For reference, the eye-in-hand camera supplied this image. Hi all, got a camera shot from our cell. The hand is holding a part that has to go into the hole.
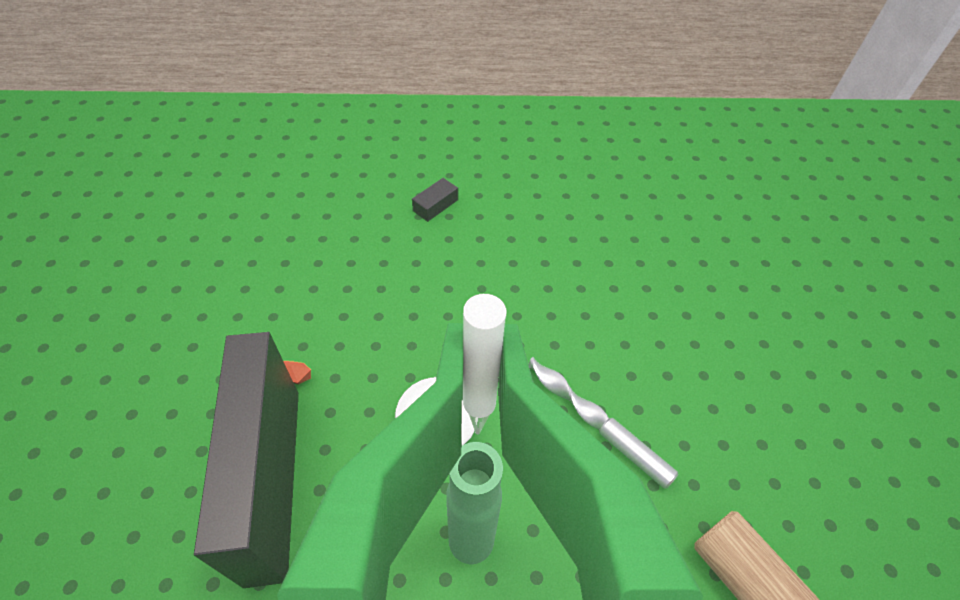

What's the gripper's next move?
It's lined up and straight, so slide it straight in.
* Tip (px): [477, 431]
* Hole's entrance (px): [476, 467]
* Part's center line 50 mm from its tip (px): [482, 355]
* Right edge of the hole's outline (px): [494, 468]
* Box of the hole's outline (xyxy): [458, 450, 494, 485]
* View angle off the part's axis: 23.8°
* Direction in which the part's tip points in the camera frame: [-0.03, 0.59, 0.80]
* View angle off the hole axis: 20.5°
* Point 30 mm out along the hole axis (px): [478, 435]
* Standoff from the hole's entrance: 31.9 mm
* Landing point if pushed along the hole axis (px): [475, 466]
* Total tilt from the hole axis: 0.1°
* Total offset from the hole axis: 0.5 mm
